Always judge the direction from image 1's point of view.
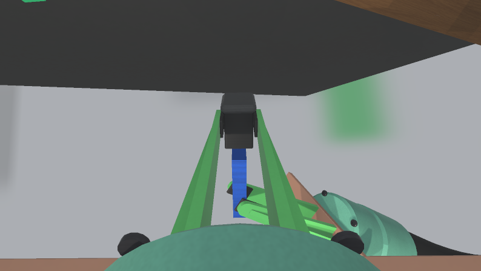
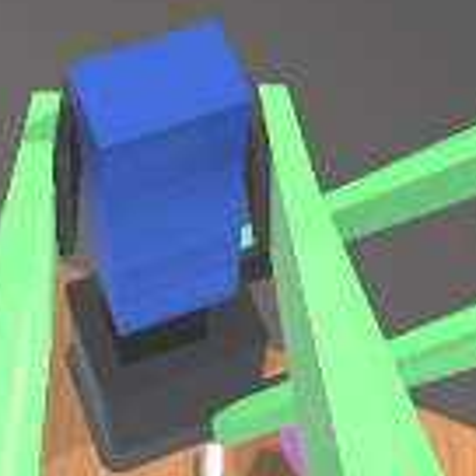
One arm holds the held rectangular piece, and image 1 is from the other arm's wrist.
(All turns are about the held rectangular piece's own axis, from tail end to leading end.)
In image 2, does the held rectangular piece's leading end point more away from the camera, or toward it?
Away

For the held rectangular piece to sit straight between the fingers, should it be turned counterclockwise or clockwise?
Counterclockwise

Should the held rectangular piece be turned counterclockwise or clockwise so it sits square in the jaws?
Counterclockwise
